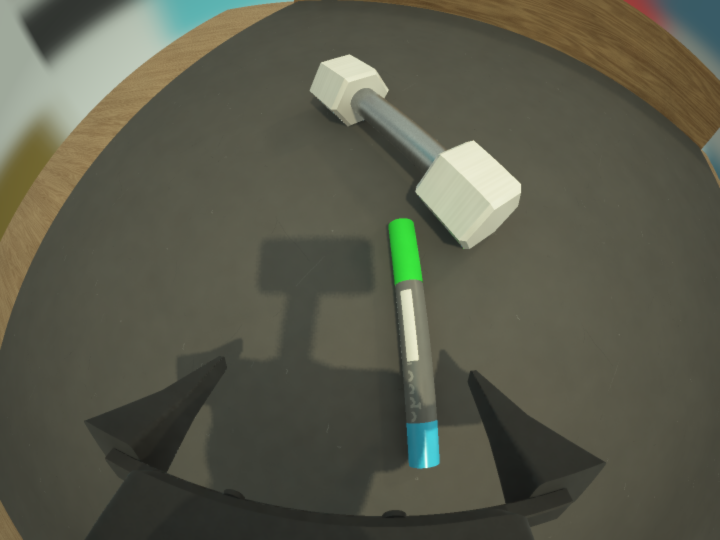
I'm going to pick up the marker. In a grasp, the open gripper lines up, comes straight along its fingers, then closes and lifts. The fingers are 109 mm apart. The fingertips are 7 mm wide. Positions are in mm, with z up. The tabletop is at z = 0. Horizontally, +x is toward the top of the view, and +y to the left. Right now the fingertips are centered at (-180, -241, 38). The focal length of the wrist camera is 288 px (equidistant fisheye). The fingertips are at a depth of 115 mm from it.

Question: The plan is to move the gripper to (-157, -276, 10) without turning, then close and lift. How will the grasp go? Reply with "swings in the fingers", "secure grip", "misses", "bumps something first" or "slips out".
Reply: secure grip

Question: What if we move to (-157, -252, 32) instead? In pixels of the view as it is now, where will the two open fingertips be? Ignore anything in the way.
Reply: (255, 317) and (481, 326)

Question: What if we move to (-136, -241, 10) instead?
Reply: (256, 292) and (445, 300)

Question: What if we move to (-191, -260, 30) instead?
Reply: (266, 390) and (500, 396)
